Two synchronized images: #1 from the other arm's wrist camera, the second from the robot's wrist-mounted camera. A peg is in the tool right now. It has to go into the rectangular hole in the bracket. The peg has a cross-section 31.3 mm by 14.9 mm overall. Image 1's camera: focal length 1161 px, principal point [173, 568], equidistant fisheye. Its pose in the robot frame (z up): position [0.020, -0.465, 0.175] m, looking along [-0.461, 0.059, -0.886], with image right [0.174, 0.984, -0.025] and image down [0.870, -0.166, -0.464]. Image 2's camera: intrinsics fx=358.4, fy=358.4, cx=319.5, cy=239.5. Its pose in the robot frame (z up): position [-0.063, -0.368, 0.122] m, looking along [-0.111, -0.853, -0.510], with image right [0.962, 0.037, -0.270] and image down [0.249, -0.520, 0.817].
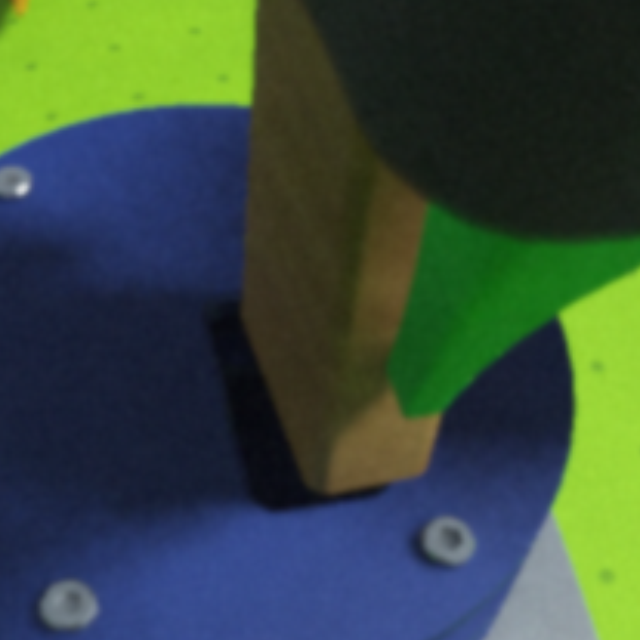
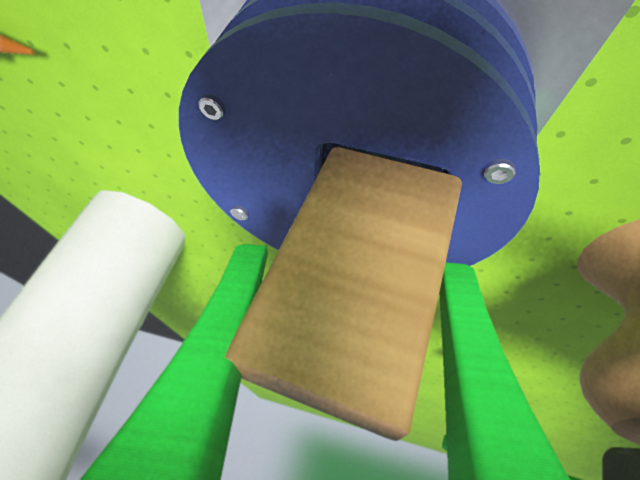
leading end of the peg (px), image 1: [330, 384]
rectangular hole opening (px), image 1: [293, 388]
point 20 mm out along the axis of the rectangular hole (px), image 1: [303, 281]
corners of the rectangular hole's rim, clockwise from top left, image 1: [203, 299], [324, 283], [391, 488], [256, 510]
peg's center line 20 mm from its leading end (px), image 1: [347, 262]
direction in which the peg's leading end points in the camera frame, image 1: [0.01, 0.54, 0.84]
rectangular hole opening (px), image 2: [378, 180]
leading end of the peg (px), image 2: [390, 183]
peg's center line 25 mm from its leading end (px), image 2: [360, 266]
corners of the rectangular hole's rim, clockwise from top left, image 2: [319, 142], [453, 173], [432, 213], [317, 186]
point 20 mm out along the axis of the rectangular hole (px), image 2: [362, 243]
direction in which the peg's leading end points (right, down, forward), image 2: [0.35, -0.78, 0.52]
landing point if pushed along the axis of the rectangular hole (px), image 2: [392, 173]
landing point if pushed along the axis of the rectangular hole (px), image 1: [327, 402]
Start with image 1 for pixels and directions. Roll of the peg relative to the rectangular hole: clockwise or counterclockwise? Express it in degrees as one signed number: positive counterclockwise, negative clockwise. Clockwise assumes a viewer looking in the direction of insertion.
+3
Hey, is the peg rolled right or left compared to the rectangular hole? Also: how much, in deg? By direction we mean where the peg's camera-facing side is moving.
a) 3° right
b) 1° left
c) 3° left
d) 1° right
a
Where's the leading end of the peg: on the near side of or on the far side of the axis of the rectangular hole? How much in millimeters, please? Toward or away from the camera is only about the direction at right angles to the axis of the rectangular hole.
1 mm to the near side
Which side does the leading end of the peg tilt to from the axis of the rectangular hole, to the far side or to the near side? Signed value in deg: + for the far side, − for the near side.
-5
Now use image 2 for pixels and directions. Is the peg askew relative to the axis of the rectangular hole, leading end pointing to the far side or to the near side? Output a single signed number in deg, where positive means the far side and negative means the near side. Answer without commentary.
+2
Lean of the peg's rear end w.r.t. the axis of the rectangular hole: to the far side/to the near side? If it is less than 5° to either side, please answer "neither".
neither
